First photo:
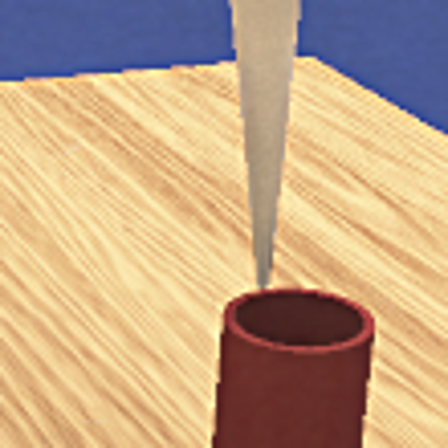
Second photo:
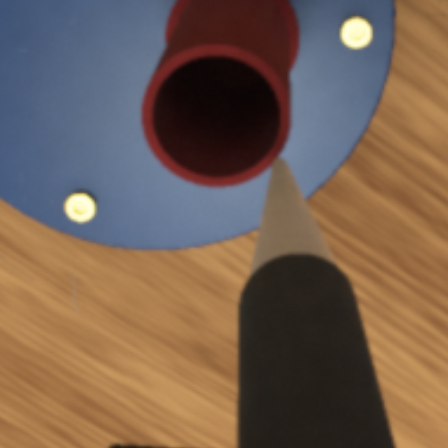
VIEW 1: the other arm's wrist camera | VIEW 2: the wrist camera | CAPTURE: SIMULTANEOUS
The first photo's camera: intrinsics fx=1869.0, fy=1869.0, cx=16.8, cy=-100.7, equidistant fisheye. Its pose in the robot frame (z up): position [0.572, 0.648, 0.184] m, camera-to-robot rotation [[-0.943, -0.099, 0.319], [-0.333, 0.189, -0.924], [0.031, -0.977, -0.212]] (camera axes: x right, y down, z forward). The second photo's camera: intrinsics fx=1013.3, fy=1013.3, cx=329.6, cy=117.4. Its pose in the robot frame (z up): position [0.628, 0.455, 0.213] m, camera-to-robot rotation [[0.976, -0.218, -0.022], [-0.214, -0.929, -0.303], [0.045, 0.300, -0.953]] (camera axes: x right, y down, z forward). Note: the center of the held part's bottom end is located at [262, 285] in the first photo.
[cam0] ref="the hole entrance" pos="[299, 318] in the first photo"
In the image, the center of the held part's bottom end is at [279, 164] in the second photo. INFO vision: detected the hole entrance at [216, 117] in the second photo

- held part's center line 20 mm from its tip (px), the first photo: [264, 155]
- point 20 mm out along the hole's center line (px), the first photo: [311, 183]
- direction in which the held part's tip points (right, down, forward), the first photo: [0.04, 0.97, 0.25]
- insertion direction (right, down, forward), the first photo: [-0.03, 0.98, 0.21]
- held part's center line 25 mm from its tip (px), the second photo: [287, 223]
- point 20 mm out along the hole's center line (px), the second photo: [206, 166]
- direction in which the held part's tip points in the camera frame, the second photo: [-0.08, -0.24, 0.97]
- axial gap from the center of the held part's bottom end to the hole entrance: 0 mm
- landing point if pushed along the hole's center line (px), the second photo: [279, 164]
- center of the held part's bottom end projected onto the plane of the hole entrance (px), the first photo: [262, 286]

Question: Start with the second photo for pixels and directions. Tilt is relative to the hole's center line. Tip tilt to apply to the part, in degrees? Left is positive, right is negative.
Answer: -2°

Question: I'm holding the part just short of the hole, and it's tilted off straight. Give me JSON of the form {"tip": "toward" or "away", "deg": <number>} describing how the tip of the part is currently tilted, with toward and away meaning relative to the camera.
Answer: {"tip": "away", "deg": 4}

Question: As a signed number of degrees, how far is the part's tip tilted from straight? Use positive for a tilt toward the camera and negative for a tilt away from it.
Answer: -4°

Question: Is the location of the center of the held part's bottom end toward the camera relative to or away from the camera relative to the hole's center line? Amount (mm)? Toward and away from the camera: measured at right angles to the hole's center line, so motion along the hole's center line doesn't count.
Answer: 6 mm away

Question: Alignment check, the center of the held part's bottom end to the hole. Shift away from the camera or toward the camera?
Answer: toward

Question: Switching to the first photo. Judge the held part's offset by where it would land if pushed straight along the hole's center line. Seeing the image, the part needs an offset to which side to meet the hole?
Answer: The right

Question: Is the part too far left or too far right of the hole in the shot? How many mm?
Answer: Left, 5 mm

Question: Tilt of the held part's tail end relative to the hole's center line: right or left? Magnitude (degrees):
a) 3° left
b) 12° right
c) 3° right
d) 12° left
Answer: a

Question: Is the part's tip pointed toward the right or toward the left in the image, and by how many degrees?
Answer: Toward the right, 3°

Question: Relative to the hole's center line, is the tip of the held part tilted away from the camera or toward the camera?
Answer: away
